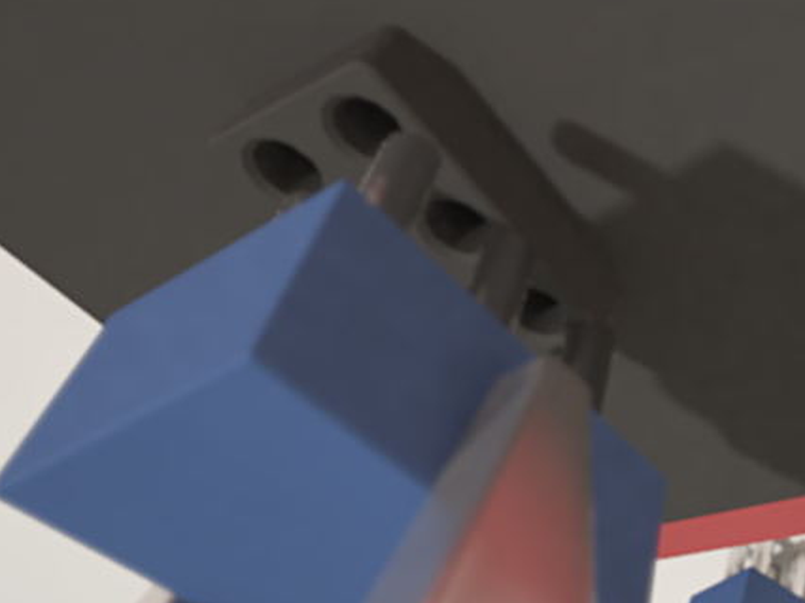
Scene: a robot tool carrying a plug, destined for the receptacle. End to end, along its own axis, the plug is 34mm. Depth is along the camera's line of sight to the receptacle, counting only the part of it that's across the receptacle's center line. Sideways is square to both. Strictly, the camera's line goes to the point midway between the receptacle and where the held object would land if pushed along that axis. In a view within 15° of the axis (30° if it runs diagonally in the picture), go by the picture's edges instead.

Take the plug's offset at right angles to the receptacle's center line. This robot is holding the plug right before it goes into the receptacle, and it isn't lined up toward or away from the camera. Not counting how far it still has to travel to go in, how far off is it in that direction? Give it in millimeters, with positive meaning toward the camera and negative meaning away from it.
+7.6 mm

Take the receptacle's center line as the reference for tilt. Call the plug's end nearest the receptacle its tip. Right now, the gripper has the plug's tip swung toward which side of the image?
Left

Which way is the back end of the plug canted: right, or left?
It's canted right.

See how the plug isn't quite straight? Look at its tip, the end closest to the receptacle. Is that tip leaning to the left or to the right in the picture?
Left

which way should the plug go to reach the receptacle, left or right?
left

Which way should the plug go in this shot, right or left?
It should go left.

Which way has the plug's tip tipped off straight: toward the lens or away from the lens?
Away from the lens, by 7.9°.
